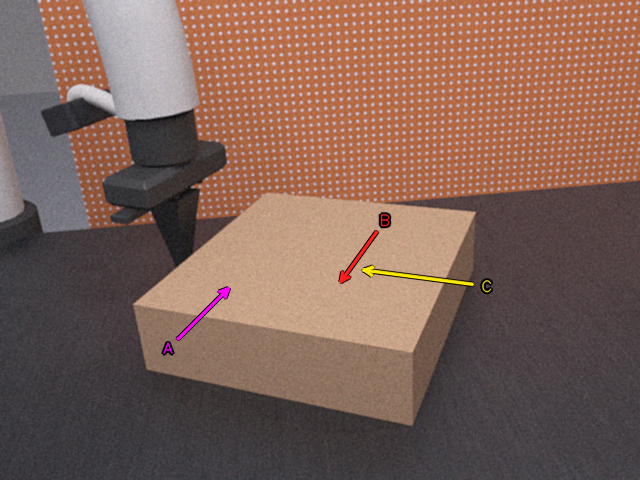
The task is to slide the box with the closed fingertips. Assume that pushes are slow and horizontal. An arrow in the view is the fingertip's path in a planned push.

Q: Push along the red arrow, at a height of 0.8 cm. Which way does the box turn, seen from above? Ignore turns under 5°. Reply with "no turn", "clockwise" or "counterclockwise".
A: no turn
